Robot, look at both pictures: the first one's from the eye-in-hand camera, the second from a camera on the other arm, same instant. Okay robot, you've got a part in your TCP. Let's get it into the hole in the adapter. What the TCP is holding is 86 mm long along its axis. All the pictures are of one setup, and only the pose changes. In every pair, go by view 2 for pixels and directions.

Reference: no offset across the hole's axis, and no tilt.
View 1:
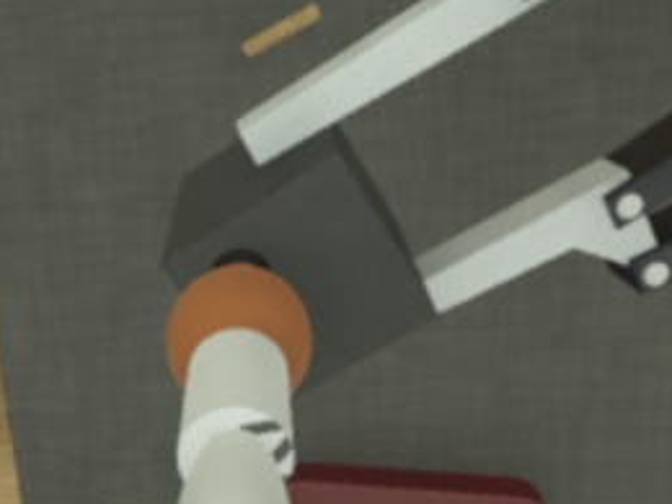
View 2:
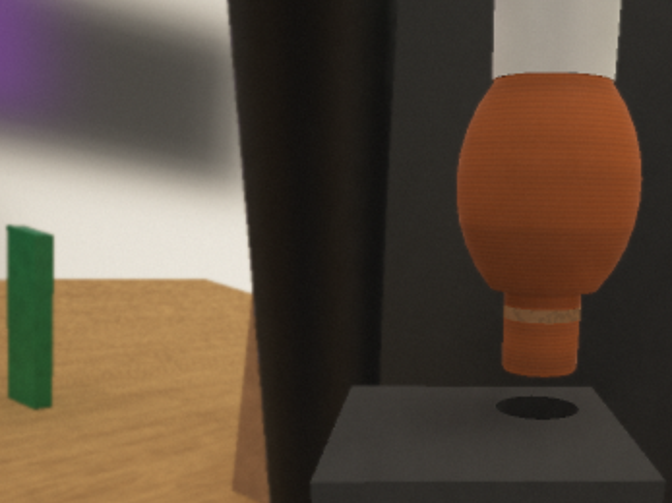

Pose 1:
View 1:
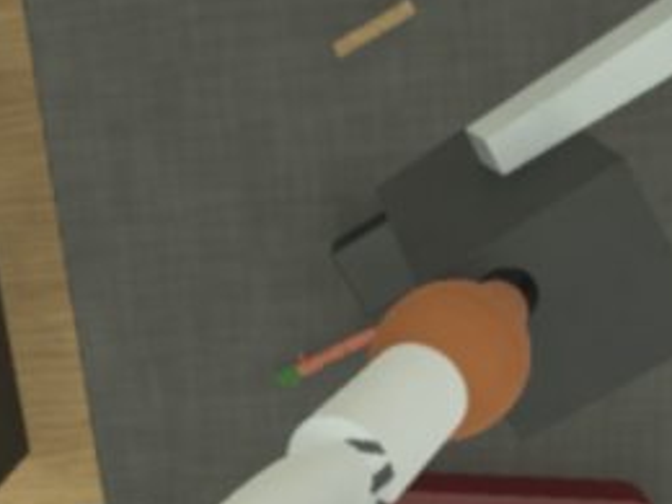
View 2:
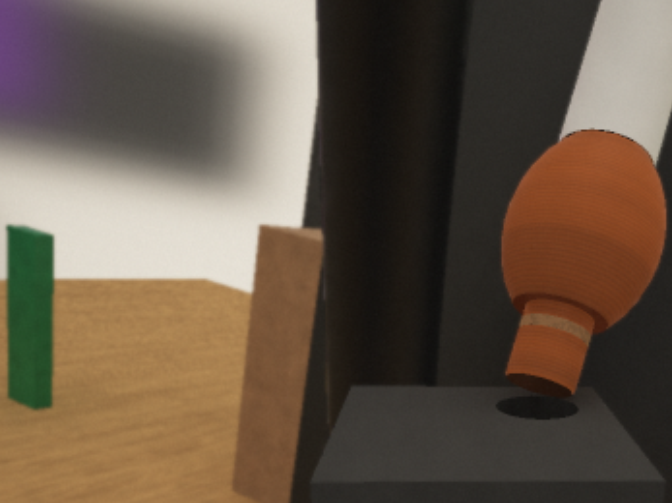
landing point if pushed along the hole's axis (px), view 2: [538, 403]
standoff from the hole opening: 2.4 mm

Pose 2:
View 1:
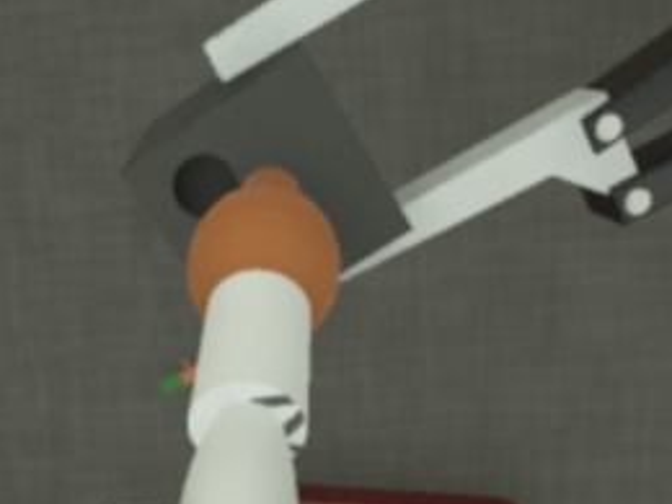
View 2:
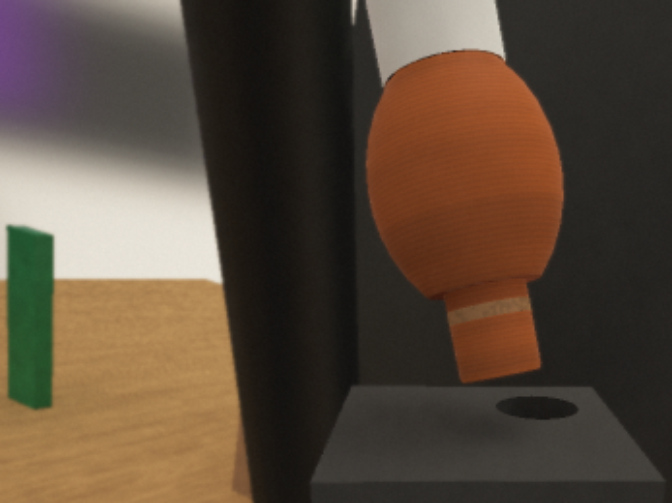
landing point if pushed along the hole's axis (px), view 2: [499, 428]
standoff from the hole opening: 6.3 mm

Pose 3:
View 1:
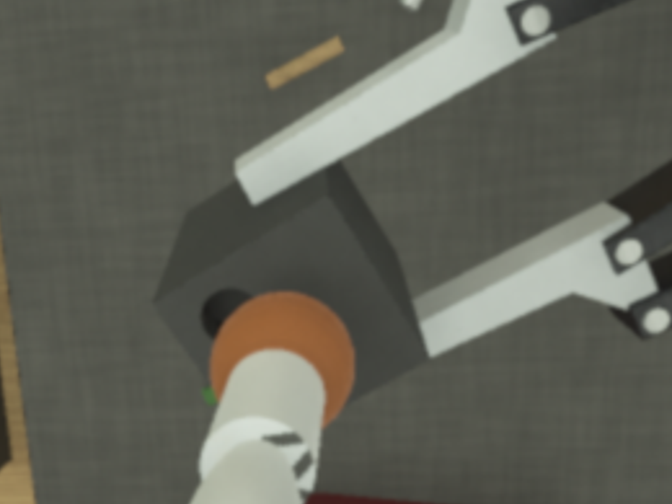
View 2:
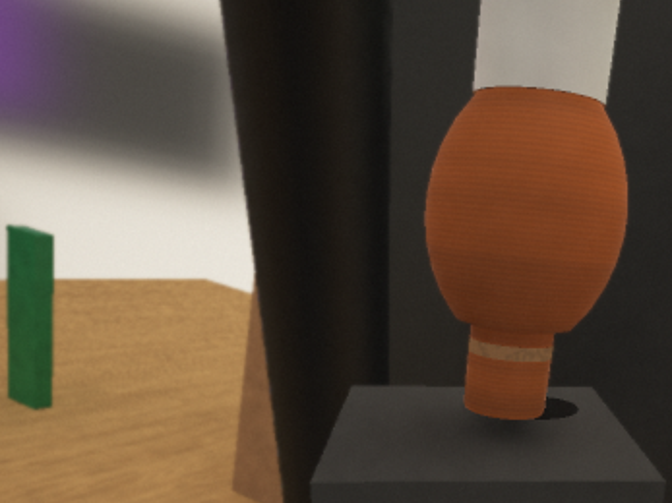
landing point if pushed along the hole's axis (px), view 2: [502, 429]
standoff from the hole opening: 2.4 mm
